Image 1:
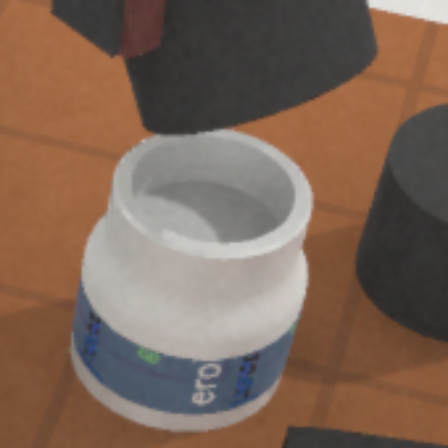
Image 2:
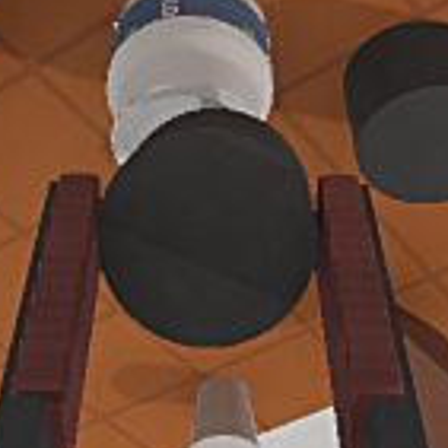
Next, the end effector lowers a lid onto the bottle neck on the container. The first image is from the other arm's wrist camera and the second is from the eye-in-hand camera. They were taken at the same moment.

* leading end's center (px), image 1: (258, 87)
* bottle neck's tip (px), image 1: (212, 188)
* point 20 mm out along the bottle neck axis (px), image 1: (237, 79)
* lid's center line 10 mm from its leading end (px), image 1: (241, 22)
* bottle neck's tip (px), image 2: (187, 143)
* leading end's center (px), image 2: (215, 202)
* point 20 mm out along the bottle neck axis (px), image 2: (185, 219)
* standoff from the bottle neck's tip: 16 mm
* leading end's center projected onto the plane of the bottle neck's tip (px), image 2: (215, 142)
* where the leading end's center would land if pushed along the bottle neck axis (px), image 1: (238, 174)
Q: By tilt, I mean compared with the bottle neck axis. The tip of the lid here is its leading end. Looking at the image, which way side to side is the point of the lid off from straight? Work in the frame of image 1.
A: Right
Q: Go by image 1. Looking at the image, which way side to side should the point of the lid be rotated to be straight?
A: Left
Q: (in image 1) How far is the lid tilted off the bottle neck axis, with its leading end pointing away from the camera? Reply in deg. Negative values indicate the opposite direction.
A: -20
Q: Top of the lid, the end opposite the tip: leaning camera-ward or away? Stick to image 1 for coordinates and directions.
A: Away
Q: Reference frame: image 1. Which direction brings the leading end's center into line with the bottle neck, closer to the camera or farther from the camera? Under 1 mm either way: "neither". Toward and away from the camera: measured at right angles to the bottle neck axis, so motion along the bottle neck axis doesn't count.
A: closer
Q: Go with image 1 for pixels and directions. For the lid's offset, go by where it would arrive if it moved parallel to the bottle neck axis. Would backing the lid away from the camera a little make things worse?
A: Yes
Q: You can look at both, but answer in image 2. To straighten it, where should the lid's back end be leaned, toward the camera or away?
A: It should be leaned away from the camera.
